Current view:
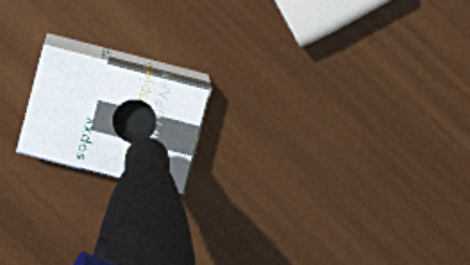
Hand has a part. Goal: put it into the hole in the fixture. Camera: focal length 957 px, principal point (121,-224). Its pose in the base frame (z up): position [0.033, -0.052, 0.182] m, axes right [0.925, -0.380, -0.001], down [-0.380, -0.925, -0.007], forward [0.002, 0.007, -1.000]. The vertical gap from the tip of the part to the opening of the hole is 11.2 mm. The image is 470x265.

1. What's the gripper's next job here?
Tilt the part's rear end 2 degrees right, pivoting on its tip. Shift the part 1.9 mm left and 2.5 mm towards the camera. Then guide it straight in.
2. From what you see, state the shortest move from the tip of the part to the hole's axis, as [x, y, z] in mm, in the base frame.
[-0.9, 3.0, 0.0]
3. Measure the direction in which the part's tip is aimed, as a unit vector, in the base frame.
[0.04, 0.01, -1.00]
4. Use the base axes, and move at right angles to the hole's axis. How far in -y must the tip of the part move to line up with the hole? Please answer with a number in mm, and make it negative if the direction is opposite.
-3.0
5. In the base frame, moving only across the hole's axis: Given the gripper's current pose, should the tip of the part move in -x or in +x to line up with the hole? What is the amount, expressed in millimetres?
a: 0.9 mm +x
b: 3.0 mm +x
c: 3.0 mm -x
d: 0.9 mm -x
d
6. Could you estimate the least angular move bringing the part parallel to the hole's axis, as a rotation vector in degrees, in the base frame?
[-1, 2, 0]
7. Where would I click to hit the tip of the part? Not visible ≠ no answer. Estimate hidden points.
(147,158)
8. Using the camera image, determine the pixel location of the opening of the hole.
(134,121)
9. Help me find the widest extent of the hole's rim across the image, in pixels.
44 px
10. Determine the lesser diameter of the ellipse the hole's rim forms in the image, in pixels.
44 px
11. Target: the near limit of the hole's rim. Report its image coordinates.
(133,99)
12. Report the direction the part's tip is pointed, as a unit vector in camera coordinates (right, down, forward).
[0.04, -0.02, 1.00]
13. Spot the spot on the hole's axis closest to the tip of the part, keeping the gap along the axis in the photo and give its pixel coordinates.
(135,144)
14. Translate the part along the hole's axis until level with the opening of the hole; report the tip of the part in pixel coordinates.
(145,134)
